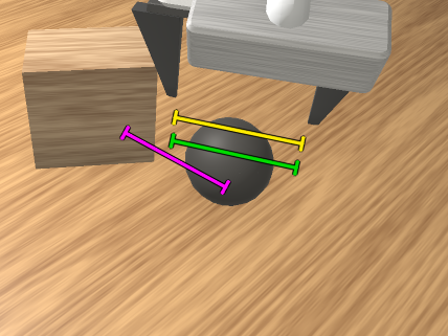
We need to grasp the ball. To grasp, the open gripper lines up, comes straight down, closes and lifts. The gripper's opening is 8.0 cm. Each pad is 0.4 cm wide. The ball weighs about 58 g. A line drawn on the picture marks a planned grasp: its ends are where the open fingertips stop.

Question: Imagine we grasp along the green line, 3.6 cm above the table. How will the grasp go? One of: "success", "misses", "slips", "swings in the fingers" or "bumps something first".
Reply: success
